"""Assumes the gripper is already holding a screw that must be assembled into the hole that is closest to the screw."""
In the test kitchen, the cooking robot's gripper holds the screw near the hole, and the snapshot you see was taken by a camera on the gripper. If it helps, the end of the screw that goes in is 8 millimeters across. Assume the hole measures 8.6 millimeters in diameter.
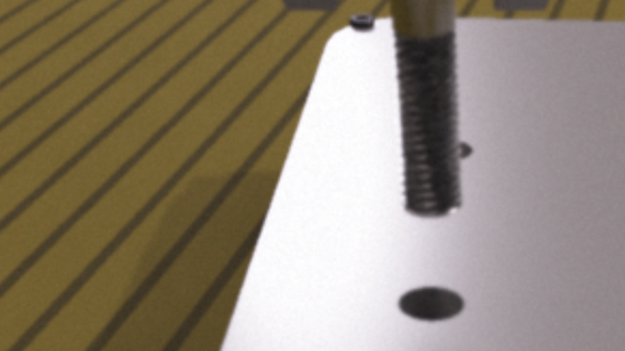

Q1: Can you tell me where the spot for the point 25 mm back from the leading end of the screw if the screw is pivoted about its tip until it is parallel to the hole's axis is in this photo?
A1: (433, 18)
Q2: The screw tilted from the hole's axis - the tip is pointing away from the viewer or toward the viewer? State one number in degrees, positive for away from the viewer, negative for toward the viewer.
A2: 0
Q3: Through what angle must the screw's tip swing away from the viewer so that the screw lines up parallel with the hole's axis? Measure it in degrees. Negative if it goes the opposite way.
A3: 0
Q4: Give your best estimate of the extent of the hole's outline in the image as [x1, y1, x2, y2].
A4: [397, 286, 464, 321]
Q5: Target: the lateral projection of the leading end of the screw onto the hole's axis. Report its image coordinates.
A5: (431, 217)
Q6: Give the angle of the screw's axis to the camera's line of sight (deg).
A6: 63°
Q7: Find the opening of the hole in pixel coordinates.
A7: (431, 303)
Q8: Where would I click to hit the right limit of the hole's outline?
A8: (464, 303)
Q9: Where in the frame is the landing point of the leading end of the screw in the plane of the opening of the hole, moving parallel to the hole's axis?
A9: (431, 290)
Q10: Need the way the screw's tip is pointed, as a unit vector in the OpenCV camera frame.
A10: [0.05, 0.91, 0.40]
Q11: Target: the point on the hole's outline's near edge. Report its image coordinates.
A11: (430, 321)
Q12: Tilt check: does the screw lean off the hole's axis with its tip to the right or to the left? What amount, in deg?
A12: Right, 3°
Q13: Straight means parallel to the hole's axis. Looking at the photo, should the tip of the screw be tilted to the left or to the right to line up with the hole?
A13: To the left.
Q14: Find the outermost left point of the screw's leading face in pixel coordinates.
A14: (401, 206)
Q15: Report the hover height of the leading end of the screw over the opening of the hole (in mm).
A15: 12 mm
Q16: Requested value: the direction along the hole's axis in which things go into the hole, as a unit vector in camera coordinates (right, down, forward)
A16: [0.00, 0.92, 0.40]
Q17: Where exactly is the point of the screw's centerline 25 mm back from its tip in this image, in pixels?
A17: (423, 18)
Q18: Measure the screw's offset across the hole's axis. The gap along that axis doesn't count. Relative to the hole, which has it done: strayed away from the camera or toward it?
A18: away
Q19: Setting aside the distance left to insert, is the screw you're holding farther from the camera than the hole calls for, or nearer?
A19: Farther
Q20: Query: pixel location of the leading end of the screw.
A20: (431, 205)
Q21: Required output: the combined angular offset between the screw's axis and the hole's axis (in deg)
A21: 3°
